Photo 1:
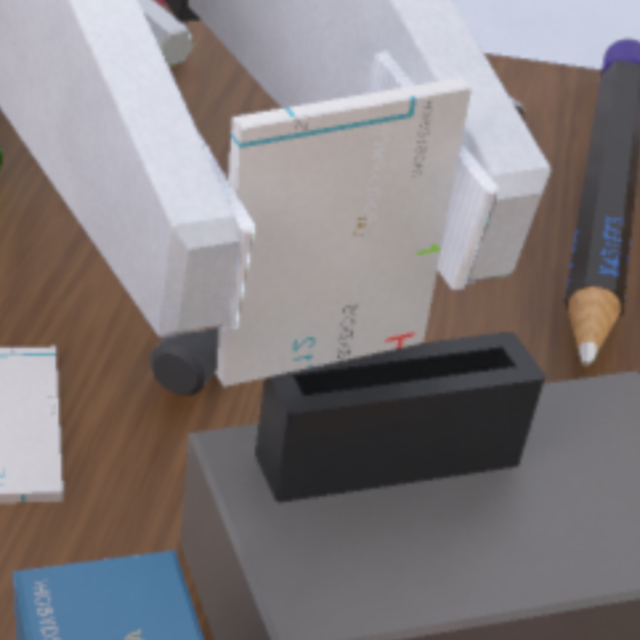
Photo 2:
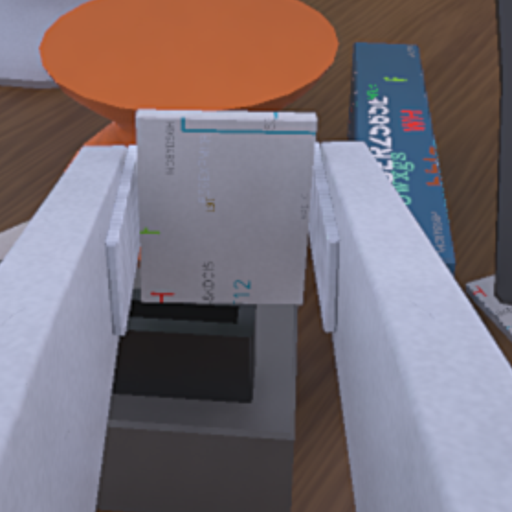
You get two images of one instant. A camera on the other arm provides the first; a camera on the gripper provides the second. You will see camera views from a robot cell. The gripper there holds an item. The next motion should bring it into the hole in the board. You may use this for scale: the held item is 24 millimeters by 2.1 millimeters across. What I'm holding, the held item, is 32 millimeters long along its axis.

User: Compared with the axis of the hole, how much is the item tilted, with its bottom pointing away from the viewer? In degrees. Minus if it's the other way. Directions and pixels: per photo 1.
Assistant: +1
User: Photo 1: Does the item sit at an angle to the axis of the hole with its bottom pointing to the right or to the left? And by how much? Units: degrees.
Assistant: Right, 1 degree
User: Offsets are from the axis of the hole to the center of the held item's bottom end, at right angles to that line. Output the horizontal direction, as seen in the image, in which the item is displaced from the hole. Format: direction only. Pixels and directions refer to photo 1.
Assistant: left
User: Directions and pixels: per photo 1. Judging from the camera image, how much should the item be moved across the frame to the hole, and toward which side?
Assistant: 9.4 mm toward the right
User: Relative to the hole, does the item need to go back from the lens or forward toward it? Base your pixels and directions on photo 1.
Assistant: Back from the lens, 4.6 mm.
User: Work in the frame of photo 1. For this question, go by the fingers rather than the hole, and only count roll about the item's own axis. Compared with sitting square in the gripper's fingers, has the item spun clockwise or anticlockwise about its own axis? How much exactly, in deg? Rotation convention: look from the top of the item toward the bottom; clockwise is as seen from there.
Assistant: 0 degrees
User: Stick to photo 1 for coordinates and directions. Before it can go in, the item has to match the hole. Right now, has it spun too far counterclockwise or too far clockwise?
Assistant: counterclockwise
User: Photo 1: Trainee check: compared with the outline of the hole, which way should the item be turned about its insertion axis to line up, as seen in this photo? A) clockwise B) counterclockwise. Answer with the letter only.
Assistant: A
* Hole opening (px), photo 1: x=405, y=370
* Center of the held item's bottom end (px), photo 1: x=321, y=359
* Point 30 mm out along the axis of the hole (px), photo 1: x=454, y=136
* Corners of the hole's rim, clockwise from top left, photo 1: x=292, y=374, x=502, y=346, x=517, y=367, x=303, y=396
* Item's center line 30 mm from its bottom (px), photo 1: x=351, y=119
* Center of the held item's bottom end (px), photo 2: x=222, y=299
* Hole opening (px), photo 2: x=154, y=309
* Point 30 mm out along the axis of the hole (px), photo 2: x=144, y=143
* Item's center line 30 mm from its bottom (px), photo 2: x=226, y=127
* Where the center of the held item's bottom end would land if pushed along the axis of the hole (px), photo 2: x=222, y=314
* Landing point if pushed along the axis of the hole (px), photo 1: x=317, y=381
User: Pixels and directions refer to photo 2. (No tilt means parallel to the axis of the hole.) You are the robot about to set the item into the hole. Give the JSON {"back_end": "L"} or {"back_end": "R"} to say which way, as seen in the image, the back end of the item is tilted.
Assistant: {"back_end": "R"}
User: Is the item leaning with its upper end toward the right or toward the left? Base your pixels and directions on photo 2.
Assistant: Its upper end is leaning toward the right.
